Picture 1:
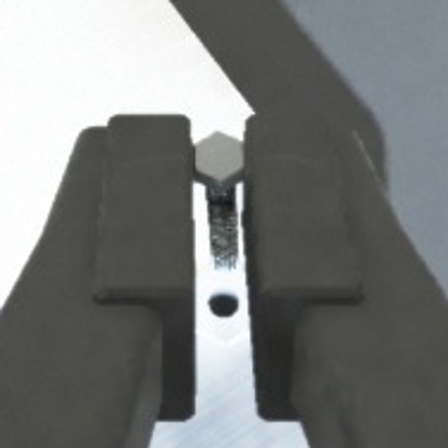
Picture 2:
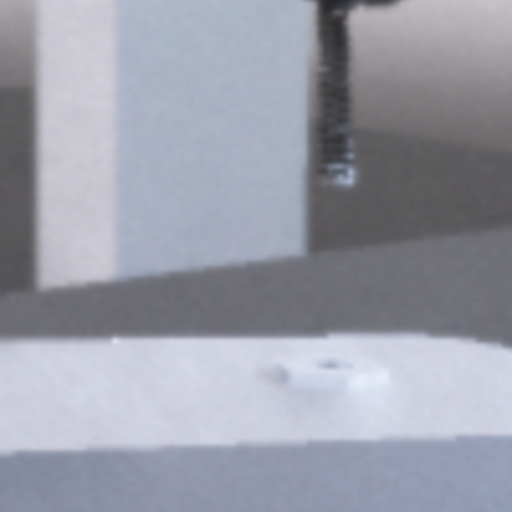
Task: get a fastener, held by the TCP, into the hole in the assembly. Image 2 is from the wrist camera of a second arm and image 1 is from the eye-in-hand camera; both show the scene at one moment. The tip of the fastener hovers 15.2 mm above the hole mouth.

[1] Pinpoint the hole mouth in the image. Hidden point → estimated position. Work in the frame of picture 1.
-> [223, 302]
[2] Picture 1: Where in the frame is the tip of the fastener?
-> [225, 260]
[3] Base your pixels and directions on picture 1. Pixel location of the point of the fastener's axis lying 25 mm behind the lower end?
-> [219, 157]
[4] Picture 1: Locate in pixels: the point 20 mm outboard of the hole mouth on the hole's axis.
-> [226, 244]
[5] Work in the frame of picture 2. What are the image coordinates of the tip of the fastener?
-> [336, 180]
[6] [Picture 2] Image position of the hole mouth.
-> [330, 364]
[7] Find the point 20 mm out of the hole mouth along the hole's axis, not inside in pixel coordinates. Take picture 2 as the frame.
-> [337, 120]
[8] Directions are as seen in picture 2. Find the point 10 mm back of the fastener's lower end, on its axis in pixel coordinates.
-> [333, 55]
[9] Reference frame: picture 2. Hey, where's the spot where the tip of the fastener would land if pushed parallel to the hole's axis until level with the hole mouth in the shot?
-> [331, 364]
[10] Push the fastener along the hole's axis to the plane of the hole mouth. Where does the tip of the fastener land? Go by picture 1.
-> [223, 303]
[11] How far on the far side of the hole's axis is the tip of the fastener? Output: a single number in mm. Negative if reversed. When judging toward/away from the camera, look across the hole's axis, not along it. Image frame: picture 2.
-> -0.1
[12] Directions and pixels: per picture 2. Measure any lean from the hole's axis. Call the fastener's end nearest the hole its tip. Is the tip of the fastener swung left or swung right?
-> It's swung right.
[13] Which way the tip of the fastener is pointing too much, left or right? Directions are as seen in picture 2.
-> It points too much to the right.
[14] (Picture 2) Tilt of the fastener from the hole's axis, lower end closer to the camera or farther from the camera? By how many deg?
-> Farther, 1 deg
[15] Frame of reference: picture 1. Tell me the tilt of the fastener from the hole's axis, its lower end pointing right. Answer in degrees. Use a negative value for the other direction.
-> +2
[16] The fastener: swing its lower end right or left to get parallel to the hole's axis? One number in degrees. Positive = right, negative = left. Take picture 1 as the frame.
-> -2
